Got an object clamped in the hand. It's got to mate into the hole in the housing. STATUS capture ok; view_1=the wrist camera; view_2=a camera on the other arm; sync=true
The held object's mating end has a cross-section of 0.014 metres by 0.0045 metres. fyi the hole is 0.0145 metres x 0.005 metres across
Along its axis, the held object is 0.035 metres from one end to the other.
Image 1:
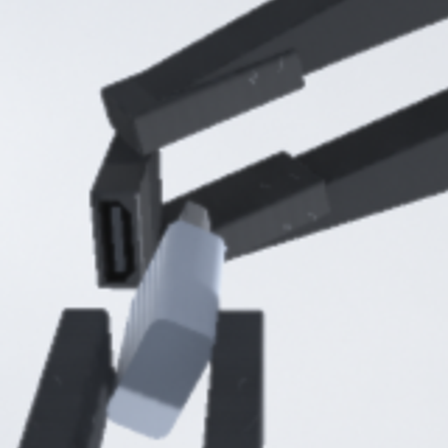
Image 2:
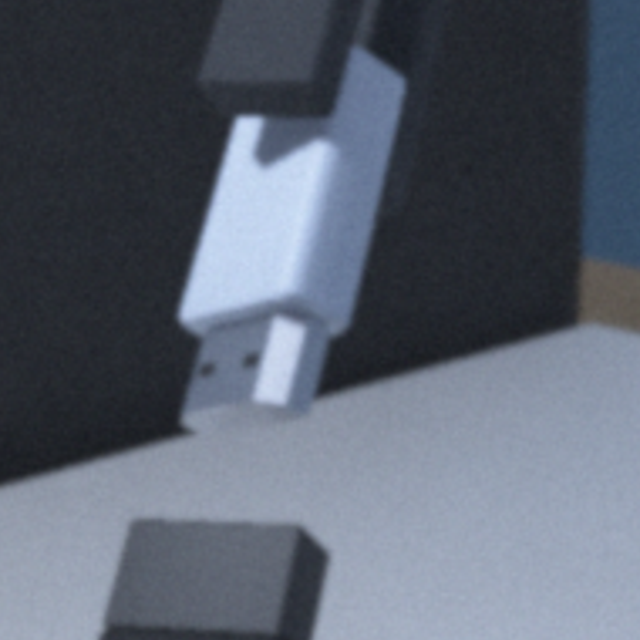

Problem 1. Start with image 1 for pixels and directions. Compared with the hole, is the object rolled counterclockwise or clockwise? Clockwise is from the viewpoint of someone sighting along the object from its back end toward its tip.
clockwise
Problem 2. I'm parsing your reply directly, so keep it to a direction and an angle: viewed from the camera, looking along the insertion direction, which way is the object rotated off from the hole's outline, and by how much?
clockwise 26°
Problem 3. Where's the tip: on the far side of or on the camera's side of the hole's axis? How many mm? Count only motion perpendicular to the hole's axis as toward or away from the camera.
camera's side, 6 mm
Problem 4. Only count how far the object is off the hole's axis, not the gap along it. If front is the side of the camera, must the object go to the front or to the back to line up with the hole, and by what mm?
To the back, 6 mm.
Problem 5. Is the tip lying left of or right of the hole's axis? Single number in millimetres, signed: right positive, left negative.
9
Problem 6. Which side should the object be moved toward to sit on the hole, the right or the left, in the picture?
left
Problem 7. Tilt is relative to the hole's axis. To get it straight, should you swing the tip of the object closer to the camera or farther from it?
closer
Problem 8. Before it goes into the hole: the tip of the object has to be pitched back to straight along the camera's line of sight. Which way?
Toward the lens
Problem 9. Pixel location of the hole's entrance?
(117, 242)
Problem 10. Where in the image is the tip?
(182, 245)
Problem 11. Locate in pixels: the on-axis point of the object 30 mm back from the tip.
(163, 357)
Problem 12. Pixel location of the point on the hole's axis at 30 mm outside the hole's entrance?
(80, 353)
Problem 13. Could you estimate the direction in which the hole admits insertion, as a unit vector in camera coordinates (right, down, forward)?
[0.03, -0.47, 0.88]
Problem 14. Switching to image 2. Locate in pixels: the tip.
(236, 419)
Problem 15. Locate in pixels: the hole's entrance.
(232, 534)
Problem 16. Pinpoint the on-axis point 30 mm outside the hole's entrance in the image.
(300, 252)
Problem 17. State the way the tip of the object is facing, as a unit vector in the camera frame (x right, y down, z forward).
[-0.13, 0.88, -0.45]
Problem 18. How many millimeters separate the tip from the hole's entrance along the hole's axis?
7 mm
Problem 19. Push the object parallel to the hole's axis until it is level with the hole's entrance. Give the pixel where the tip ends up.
(218, 492)
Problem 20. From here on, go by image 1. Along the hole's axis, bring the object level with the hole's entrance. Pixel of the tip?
(187, 223)
